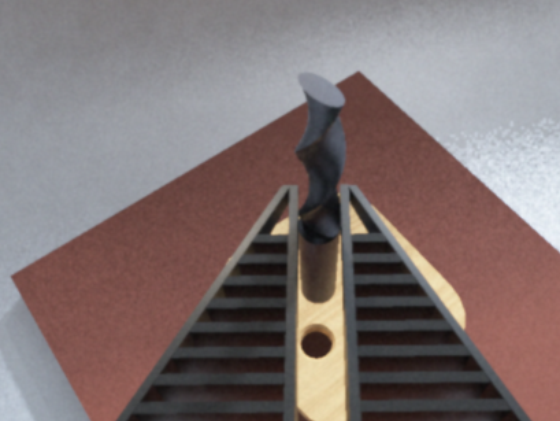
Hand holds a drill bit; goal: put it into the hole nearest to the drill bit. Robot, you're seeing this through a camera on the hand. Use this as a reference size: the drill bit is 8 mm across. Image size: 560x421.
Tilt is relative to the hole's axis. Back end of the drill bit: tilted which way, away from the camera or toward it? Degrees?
Toward the camera, 2.5°

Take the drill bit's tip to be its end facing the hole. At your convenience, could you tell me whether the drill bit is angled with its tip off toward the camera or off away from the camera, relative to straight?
Away

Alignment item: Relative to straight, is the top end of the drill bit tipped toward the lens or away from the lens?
The top end is tipped 2.5° toward the lens.
